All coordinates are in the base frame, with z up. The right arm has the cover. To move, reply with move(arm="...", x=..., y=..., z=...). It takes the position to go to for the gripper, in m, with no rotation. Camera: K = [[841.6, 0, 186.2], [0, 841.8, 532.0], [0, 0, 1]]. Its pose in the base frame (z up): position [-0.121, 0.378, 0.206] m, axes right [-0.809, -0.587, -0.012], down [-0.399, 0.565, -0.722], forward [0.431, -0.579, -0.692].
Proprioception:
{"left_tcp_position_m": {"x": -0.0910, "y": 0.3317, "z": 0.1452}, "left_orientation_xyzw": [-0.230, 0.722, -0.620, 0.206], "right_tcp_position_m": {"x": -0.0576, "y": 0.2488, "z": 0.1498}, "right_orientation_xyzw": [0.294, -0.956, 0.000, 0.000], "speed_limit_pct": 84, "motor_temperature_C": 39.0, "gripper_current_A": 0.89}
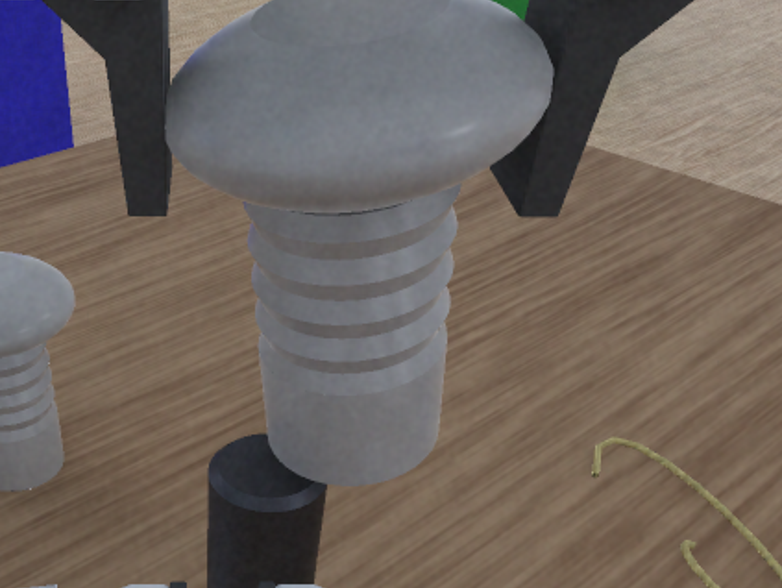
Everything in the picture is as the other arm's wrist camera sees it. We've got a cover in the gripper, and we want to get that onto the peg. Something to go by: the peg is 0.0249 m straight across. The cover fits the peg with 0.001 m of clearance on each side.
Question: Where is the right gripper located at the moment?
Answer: {"x": -0.0576, "y": 0.2488, "z": 0.1498}
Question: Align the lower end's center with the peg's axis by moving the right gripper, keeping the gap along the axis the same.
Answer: move(arm="right", x=-0.0481, y=0.2662, z=0.1498)
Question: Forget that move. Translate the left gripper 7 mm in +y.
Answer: move(arm="left", x=-0.0910, y=0.3387, z=0.1452)
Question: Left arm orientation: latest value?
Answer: [-0.230, 0.722, -0.620, 0.206]
